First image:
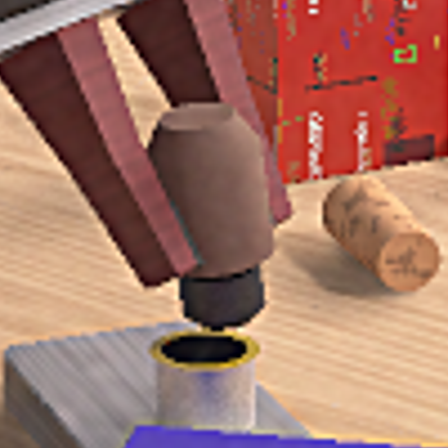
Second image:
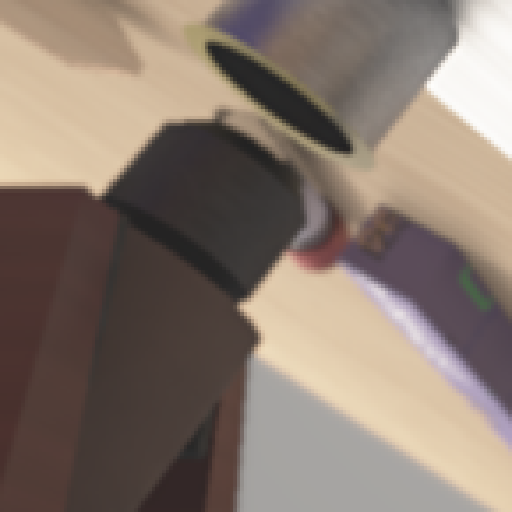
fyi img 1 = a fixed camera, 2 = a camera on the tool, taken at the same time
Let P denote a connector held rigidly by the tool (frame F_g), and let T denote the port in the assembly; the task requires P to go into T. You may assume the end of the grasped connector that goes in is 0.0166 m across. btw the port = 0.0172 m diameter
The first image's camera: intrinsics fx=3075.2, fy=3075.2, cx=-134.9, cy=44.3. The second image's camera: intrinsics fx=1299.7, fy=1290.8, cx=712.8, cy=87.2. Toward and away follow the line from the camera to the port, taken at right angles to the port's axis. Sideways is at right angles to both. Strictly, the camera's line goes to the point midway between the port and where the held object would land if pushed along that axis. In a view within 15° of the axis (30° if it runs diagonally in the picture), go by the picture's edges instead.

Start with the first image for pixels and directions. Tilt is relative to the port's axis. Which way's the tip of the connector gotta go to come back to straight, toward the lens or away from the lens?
Toward

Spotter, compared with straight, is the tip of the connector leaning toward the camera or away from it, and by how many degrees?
Away from the camera, 2.5°

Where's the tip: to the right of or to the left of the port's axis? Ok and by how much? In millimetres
right, 4.3 mm

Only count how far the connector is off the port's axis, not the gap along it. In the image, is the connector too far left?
No

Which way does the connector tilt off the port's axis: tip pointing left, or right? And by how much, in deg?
right, 6.3 degrees

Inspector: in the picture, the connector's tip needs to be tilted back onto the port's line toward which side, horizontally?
Left

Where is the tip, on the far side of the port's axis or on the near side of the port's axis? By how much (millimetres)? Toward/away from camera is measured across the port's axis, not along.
far side, 3.7 mm

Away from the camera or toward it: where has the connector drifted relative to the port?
Away from it
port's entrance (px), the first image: (204, 349)
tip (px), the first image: (225, 318)
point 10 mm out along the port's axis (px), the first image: (203, 302)
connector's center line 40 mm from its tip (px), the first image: (199, 130)
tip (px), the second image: (251, 157)
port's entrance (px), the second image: (280, 99)
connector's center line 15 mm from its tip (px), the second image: (148, 281)
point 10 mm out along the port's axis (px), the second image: (209, 181)
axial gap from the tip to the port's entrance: 5.1 mm
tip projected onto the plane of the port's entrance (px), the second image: (284, 117)
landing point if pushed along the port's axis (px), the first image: (226, 342)
